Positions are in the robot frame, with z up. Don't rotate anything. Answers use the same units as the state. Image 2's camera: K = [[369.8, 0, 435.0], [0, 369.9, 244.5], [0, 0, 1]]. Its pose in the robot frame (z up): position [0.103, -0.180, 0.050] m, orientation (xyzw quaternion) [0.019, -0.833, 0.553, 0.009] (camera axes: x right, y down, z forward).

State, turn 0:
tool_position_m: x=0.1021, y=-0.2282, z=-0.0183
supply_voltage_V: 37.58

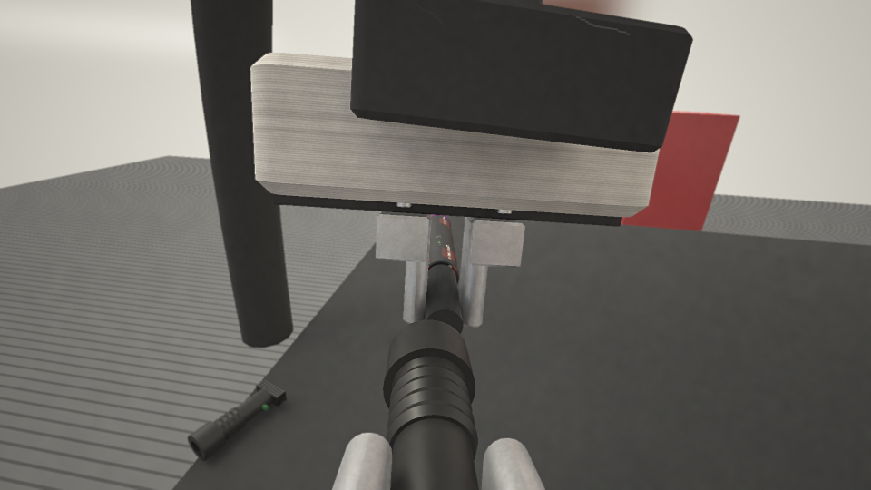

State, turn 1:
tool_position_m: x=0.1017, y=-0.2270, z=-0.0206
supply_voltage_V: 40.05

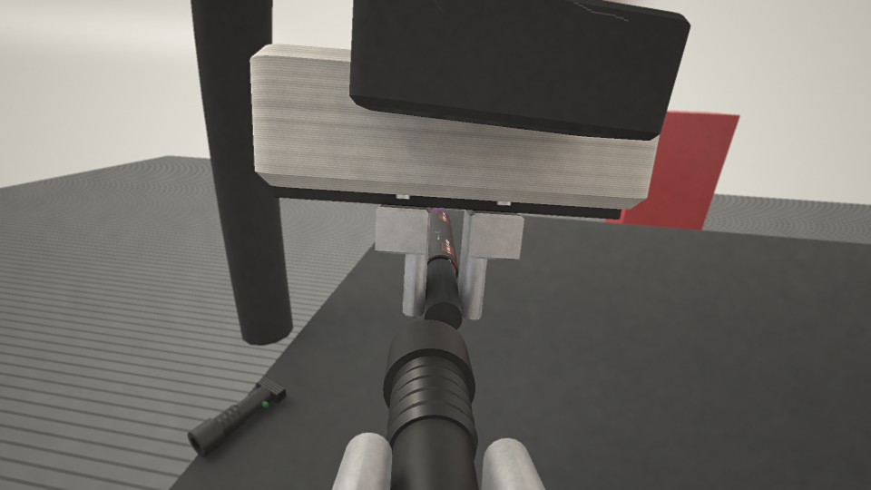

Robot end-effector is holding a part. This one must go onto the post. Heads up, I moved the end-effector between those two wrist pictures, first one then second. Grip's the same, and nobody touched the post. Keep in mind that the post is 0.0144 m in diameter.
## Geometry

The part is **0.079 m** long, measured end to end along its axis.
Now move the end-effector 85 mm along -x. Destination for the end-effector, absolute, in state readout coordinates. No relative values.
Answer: x=0.0167, y=-0.2270, z=-0.0206
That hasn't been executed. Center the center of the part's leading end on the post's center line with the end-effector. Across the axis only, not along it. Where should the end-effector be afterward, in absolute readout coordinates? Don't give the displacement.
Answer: x=0.0960, y=-0.2272, z=-0.0209
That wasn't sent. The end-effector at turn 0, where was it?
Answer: x=0.1021, y=-0.2282, z=-0.0183
